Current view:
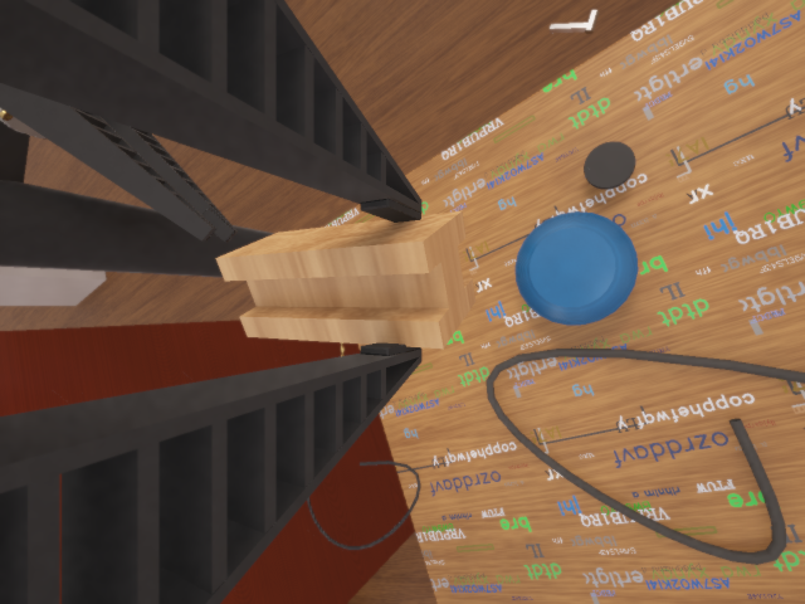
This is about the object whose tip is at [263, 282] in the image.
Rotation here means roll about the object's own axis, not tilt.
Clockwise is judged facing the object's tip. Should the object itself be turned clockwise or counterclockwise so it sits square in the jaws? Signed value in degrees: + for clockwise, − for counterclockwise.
-25

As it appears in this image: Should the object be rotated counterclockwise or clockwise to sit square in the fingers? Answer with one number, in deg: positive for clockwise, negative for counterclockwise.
25
